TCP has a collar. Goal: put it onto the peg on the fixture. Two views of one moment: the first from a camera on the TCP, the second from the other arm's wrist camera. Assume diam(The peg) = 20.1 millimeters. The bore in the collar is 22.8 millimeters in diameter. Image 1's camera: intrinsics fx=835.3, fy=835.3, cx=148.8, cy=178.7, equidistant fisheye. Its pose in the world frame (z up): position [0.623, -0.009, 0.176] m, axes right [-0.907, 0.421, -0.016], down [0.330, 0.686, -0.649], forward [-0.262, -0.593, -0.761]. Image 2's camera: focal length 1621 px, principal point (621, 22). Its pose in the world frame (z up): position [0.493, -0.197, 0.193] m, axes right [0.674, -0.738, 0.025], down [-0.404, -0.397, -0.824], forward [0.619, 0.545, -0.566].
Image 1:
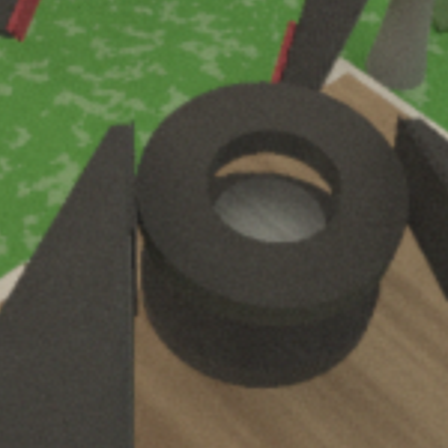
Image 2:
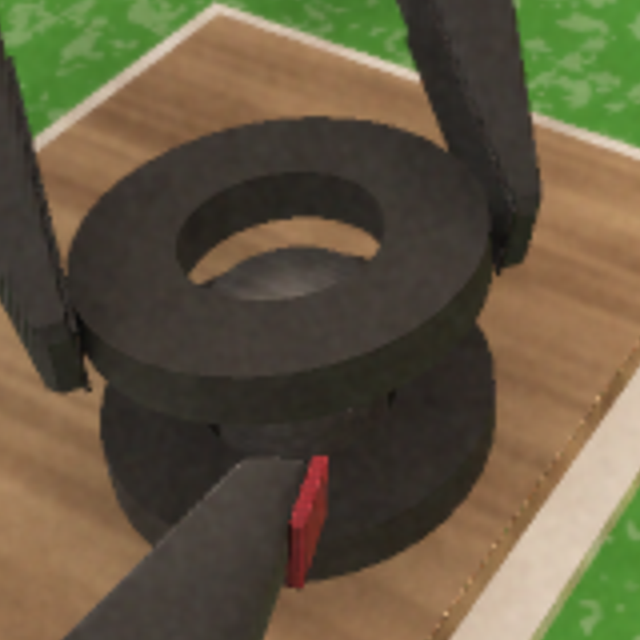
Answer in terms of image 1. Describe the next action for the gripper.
Swing the collar's top 4° away from the camera, pivoting on its leading end. Then slide it straight on.
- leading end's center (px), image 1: (270, 206)
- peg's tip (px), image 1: (268, 221)
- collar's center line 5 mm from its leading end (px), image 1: (273, 189)
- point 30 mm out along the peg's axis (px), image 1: (287, 97)
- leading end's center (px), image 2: (288, 280)
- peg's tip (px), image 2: (290, 306)
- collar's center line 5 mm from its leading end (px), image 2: (283, 245)
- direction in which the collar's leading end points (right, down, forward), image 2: [0.01, 0.86, 0.51]
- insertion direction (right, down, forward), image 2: [-0.03, 0.82, 0.57]
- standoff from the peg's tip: 4.0 mm
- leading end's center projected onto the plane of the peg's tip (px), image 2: (291, 306)
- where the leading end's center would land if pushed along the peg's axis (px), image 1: (268, 220)
